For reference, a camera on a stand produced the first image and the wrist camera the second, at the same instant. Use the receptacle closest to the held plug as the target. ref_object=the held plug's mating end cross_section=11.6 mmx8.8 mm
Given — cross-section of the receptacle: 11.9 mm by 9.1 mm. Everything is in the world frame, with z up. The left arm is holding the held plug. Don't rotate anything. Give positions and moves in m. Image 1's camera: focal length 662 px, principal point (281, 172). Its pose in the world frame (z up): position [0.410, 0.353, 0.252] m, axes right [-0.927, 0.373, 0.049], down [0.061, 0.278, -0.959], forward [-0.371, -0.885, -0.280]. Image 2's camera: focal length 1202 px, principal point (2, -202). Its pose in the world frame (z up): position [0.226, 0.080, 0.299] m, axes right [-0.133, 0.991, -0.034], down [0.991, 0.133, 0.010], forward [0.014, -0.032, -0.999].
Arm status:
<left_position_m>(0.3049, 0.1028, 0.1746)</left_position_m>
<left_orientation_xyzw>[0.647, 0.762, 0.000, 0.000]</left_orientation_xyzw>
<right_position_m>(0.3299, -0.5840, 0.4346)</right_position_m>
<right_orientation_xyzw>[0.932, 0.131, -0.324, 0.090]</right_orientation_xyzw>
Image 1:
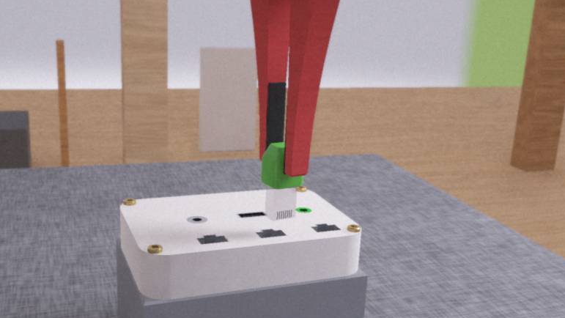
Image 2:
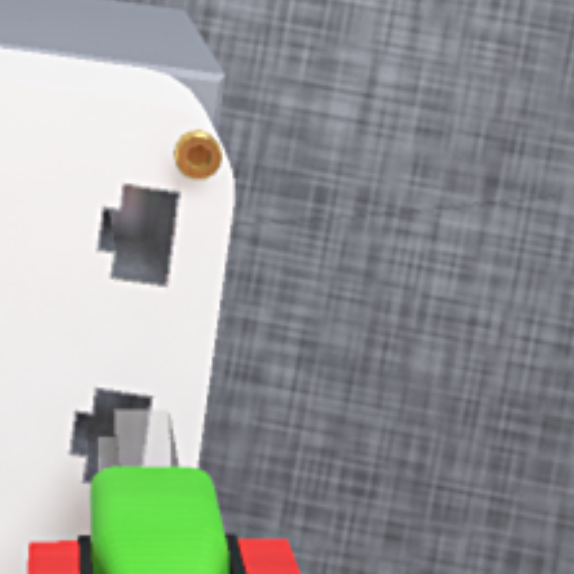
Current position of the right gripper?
(0.3299, -0.5840, 0.4346)

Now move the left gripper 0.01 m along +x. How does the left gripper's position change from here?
(0.0100, 0.0000, 0.0000)

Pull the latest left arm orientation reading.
[0.647, 0.762, 0.000, 0.000]
